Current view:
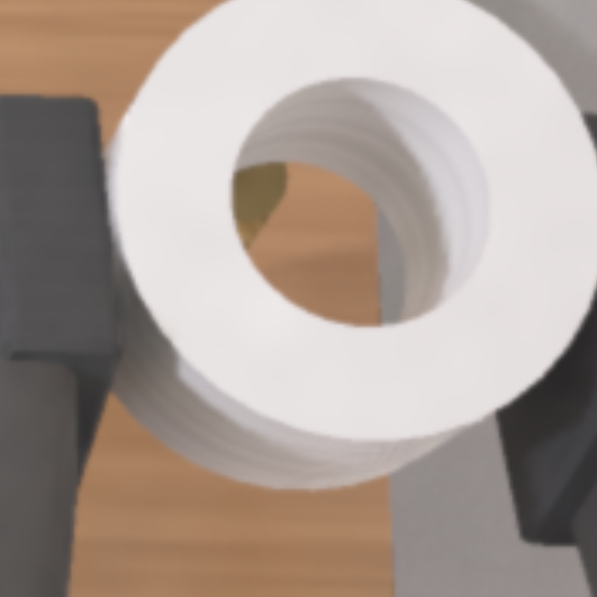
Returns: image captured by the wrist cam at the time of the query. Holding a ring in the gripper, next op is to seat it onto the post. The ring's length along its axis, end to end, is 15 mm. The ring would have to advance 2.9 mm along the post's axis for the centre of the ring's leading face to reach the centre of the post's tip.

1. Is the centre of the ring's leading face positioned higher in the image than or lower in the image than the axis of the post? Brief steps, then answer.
Leading end at (289, 273), post at (235, 174)
Gap along the axis ≈ 2.9 mm
Pushed straight on, it lands at (276, 289)
Its miss has a component of 116.0 px toward the bottom of the picture
Scale that way ≈ 15.16 px/mm
Offset = 116.0 / 15.16 = 7.7 mm
So: Lower

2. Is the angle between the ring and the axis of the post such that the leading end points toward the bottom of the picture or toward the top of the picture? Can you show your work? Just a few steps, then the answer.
Leading end at (289, 273)
10 mm back along its center line: (336, 225)
If it were straight, that would be at (334, 214)
The difference has a component of 11.2 px toward the bottom of the picture
At about 16.66 px/mm, that's 11.2 / 16.66 = 0.7 mm
Its tail end leans asin(0.7 / 10) = 4° that way, so its leading end points toward the top of the picture
So: Up
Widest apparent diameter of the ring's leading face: 448 px
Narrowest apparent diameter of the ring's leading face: 416 px
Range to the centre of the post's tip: 15.7 cm
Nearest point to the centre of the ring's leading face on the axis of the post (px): (246, 156)
